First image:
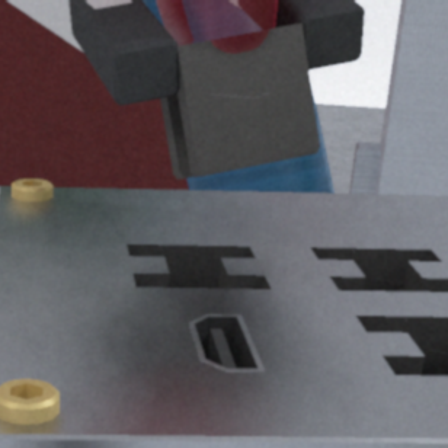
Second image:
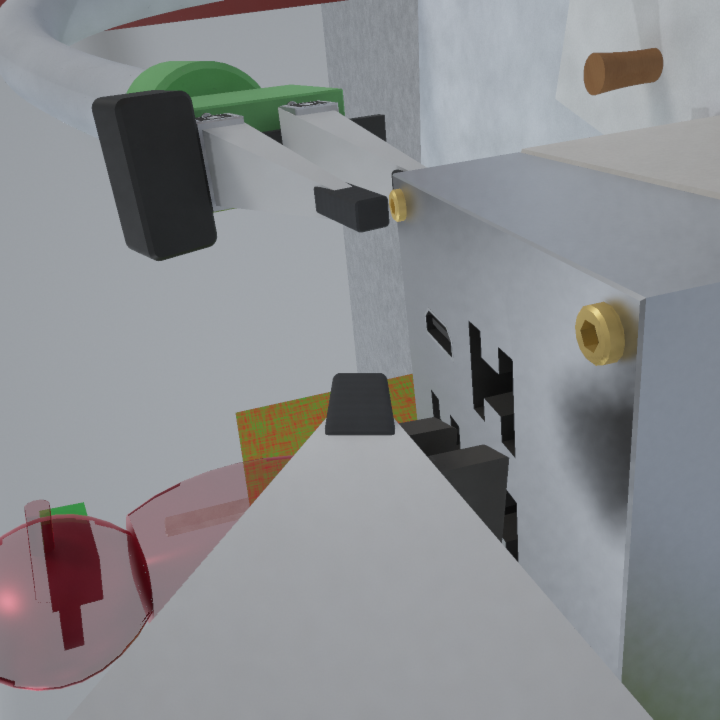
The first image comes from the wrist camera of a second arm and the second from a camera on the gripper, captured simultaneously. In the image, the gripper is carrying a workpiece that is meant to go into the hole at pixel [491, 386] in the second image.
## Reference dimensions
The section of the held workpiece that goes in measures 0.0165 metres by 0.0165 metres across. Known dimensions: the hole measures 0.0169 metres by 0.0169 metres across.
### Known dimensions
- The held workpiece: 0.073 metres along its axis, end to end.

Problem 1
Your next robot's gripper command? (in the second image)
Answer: Tilt the workpiece's back end 19.4° away from the camera, pivoting on its tip. Turn it 6.5° clockwise, as seen from its back end. Shift the workpiece 13.9 mm up in the image and 6.9 mm away from the camera. Then push it straight in.

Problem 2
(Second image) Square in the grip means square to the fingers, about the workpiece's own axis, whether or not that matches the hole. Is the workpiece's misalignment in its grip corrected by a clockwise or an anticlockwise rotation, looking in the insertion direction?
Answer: Anticlockwise

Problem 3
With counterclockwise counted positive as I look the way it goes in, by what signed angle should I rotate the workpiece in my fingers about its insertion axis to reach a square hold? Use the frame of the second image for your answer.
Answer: 2.4°
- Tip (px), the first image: (244, 167)
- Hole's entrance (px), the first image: (195, 265)
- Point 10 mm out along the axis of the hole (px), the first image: (201, 190)
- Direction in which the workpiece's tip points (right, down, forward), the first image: [0.19, 0.96, 0.20]
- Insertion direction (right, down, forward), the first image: [-0.03, 0.89, 0.45]
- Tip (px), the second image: (468, 488)
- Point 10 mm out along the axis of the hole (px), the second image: (431, 400)
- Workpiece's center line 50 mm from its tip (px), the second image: (97, 580)
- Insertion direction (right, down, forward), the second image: [0.97, -0.21, 0.15]
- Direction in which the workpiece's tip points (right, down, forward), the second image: [0.88, -0.11, 0.47]
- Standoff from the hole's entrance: 9.7 mm
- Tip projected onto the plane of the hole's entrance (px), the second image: (530, 472)
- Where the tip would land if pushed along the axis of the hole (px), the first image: (238, 234)

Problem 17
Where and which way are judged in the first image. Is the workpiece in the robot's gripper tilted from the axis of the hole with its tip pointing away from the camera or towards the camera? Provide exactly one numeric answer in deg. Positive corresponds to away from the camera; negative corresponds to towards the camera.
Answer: -13.2

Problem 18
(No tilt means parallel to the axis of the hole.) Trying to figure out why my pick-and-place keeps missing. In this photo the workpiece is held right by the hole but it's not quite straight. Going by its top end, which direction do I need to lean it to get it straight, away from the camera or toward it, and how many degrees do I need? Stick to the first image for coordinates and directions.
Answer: Toward the camera, 13.2°
